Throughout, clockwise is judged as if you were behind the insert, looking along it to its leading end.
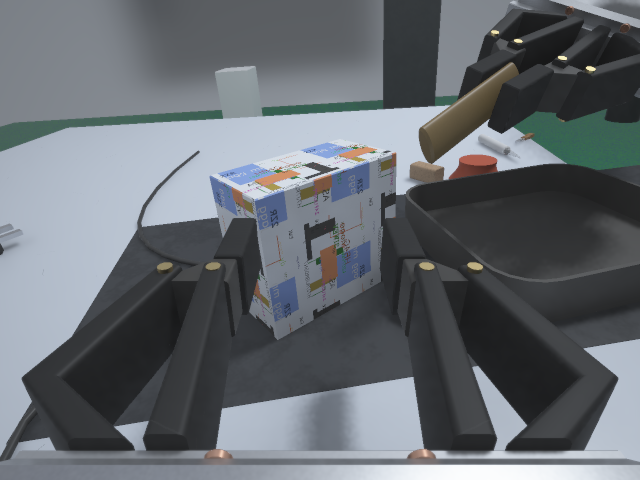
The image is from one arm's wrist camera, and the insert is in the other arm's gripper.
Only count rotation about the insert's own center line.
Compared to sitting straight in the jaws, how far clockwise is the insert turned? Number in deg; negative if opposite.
+28

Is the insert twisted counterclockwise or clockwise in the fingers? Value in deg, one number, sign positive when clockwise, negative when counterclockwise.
+28
